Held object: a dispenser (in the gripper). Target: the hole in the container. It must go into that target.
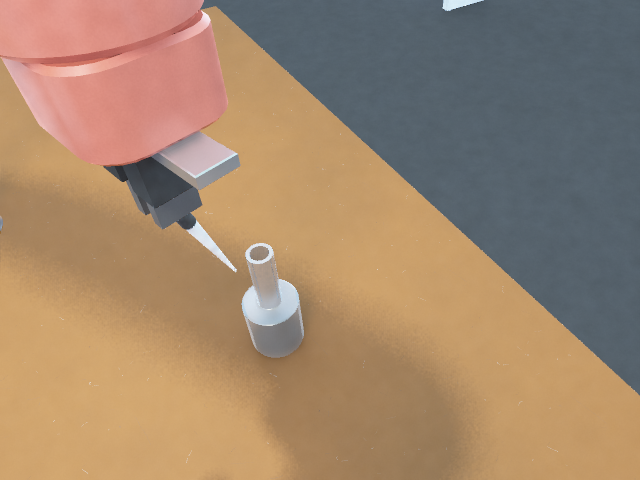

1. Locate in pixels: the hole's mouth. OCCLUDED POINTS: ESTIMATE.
[259, 253]

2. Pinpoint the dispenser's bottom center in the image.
[235, 271]

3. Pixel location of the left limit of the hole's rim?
[249, 255]

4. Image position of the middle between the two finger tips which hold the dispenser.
[171, 209]

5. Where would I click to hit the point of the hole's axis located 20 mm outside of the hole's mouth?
[254, 234]

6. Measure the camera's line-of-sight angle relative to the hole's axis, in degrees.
43 deg

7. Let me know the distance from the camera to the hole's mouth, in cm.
32.7 cm

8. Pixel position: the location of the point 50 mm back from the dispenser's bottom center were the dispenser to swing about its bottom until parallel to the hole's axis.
[217, 210]

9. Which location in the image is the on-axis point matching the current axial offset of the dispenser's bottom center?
[251, 220]

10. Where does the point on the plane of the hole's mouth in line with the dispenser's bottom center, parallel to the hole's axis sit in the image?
[245, 302]

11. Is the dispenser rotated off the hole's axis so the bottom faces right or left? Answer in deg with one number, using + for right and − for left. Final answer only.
+16

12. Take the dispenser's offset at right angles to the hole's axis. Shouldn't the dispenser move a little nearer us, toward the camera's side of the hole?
No

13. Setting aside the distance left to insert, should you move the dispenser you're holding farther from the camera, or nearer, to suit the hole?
Farther

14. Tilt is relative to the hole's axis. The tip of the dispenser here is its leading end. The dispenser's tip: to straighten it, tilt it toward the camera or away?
Toward, by 8°.

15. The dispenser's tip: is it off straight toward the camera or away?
Away, by 8°.
